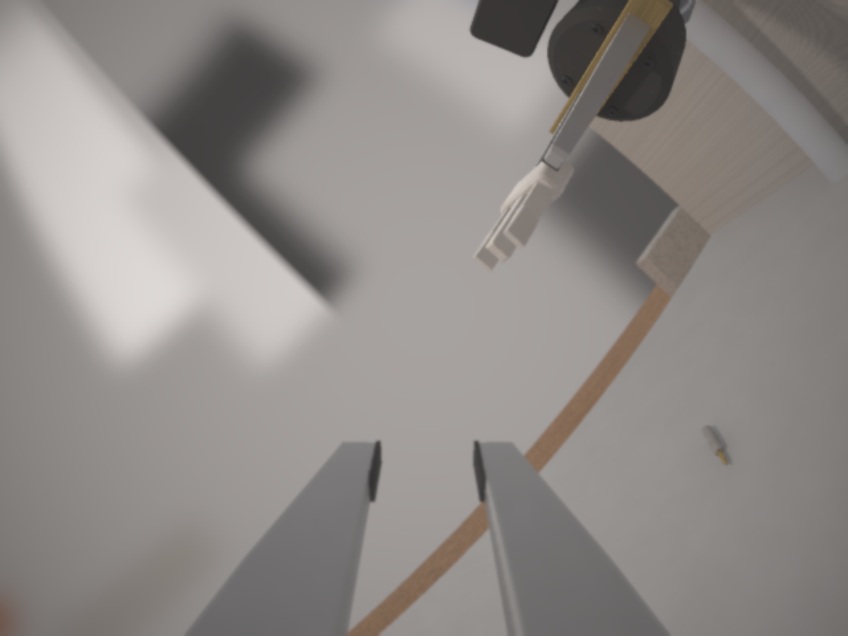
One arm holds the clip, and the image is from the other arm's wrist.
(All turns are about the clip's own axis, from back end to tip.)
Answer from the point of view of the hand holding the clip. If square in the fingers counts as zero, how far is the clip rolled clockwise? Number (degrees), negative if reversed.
-12

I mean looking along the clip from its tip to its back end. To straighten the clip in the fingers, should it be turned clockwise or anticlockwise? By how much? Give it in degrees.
12° anticlockwise

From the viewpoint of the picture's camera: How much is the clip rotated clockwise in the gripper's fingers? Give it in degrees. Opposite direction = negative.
12
